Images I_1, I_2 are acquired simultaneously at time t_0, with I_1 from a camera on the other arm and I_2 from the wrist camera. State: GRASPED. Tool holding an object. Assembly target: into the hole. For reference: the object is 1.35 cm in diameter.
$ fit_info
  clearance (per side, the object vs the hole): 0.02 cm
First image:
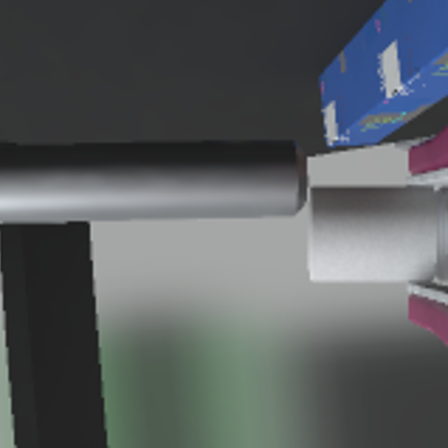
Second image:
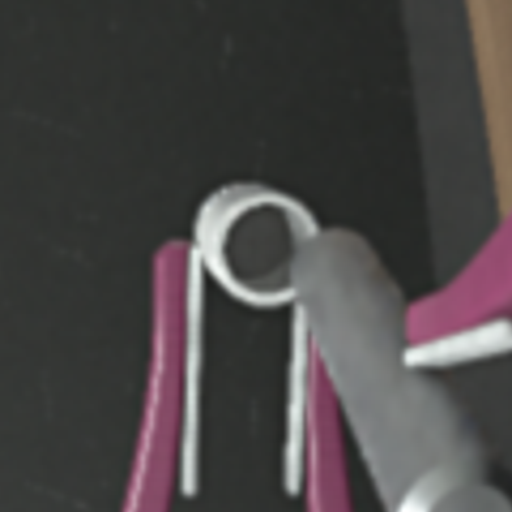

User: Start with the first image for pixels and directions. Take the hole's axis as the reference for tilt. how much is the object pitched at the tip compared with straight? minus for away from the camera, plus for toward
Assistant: -11°
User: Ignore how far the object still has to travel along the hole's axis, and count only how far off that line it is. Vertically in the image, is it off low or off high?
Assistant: High
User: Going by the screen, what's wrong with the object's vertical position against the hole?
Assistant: It's high
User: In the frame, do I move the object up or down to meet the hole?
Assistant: down
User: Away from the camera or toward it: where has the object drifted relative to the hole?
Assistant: Toward it
